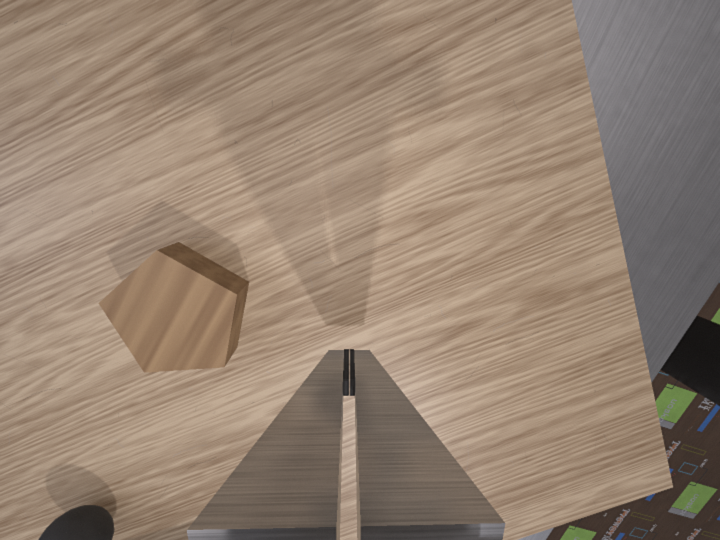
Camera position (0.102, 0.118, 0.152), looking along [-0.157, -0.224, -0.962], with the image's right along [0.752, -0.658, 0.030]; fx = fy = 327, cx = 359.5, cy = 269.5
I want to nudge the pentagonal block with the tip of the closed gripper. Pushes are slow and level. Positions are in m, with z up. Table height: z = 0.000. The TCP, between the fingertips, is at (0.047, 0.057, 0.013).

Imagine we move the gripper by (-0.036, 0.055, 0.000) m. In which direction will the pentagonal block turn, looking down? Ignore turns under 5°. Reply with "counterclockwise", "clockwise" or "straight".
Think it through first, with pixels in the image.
The push goes from (349, 355) to (209, 323).
In the image, it goes mostly left.
The center of mass is at (182, 311). Projected to the push's height, it's at (178, 315).
The push's line passes through the center of mass.
Pushing left, through the center of mass, slides it with almost no turn.
Answer: straight

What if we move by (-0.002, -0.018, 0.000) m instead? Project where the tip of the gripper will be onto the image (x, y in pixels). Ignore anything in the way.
(370, 382)

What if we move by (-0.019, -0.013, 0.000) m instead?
(337, 396)

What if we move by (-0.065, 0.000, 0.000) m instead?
(252, 433)

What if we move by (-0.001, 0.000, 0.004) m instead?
(347, 362)

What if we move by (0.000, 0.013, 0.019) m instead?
(328, 359)
